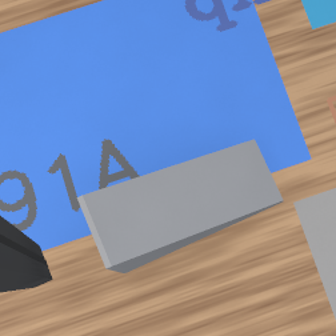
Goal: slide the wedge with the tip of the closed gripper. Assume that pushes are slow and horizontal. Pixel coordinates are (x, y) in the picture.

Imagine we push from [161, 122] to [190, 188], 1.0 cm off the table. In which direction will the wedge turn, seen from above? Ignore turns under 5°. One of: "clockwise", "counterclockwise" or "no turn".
clockwise
